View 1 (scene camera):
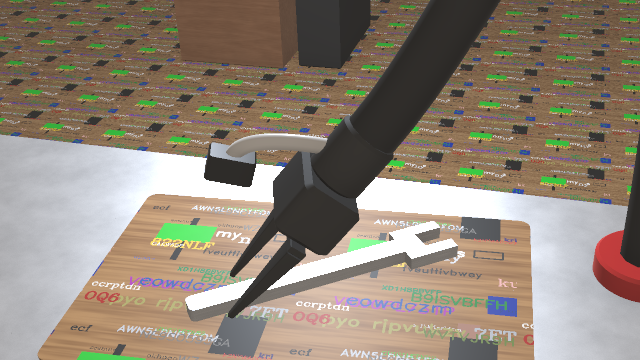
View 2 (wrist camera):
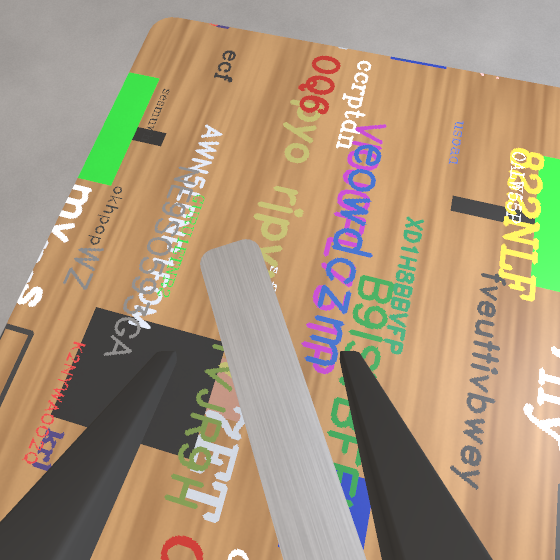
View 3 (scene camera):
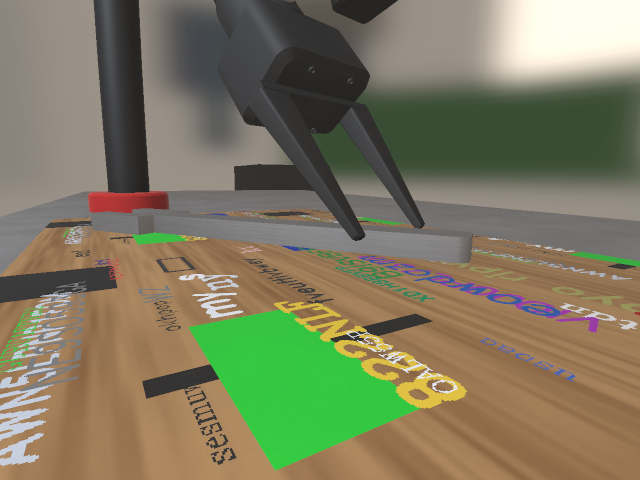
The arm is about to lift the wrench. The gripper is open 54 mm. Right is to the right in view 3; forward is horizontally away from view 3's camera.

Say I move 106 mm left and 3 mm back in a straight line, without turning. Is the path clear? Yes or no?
No
